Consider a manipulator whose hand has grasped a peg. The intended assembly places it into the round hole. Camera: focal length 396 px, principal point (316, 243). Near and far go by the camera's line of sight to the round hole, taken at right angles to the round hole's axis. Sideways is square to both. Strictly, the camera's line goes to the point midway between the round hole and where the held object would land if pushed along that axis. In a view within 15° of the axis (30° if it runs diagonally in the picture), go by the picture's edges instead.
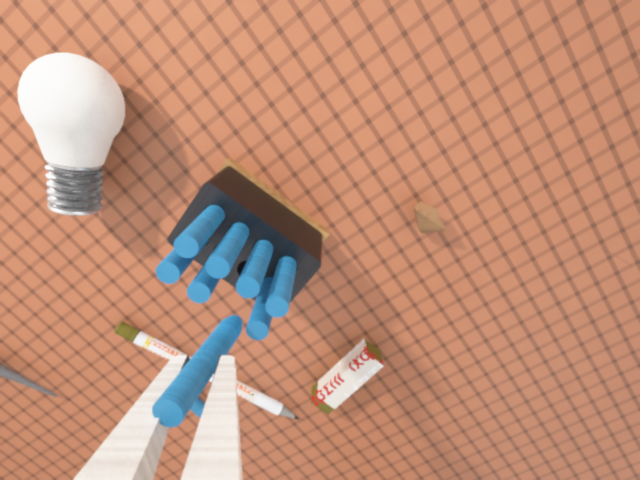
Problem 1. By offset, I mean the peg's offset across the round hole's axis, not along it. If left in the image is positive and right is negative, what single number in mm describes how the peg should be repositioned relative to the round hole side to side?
+4.1 mm
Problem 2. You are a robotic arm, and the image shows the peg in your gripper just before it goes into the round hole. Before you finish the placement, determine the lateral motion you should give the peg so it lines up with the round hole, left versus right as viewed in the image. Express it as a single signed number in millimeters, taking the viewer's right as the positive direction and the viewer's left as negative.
-4.1 mm
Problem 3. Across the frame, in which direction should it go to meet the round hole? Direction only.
left
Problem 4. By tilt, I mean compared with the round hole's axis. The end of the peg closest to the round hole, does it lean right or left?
It leans right.
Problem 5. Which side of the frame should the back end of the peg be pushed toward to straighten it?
Right
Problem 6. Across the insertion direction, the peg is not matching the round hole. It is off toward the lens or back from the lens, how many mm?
Back from the lens, 5.8 mm.
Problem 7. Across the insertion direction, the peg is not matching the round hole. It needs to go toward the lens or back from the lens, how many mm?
Toward the lens, 5.8 mm.
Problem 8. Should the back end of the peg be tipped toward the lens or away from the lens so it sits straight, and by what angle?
Away from the lens, 3°
